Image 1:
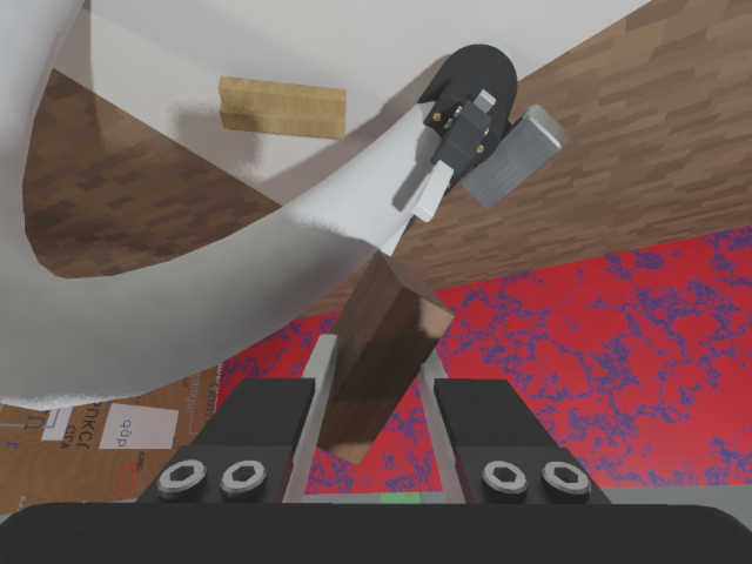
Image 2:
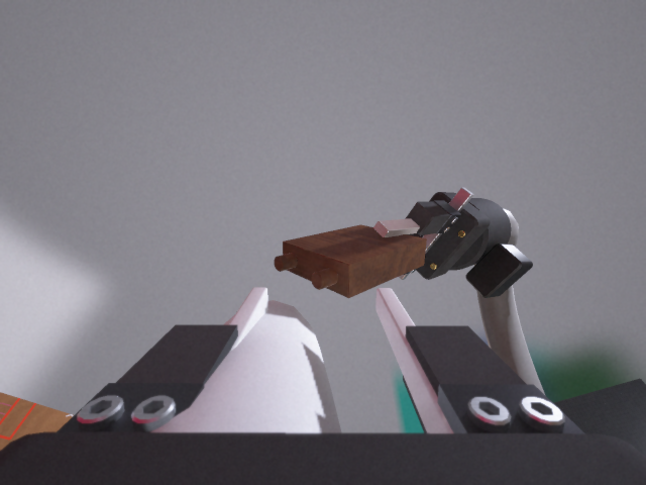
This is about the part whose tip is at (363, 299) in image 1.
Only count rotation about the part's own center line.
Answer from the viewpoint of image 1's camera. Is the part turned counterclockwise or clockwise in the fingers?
Clockwise
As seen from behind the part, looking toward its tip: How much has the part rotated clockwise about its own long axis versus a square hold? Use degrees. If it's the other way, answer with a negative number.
30
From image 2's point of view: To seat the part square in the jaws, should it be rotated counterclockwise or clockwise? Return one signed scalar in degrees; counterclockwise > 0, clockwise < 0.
-30
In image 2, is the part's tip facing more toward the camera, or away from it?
Toward
